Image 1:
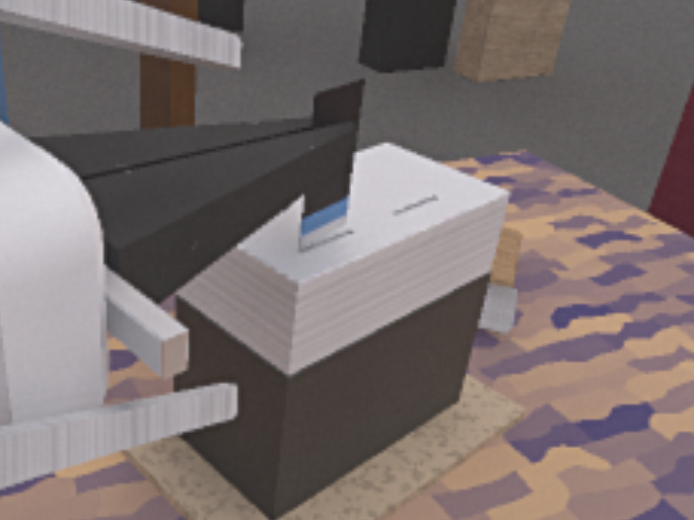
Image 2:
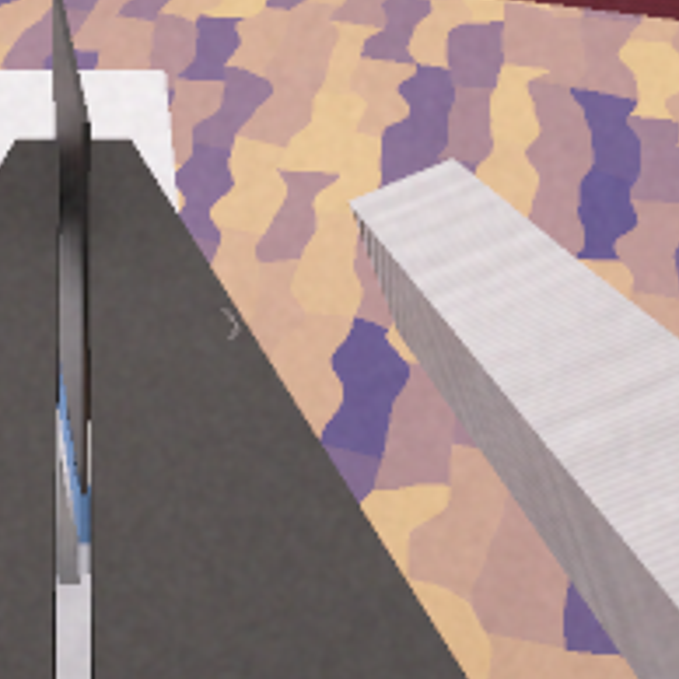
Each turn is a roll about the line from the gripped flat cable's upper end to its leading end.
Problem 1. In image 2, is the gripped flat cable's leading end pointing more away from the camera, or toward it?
away
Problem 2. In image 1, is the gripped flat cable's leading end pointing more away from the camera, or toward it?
away
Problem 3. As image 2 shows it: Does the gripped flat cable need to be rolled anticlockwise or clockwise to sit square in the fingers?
clockwise
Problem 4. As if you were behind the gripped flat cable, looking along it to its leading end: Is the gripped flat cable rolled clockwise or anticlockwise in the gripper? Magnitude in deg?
6.2° anticlockwise
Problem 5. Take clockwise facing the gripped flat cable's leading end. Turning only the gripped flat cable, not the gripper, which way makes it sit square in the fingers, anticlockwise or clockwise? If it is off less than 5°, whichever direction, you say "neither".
anticlockwise
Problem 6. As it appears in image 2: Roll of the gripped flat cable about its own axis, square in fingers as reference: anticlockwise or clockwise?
anticlockwise
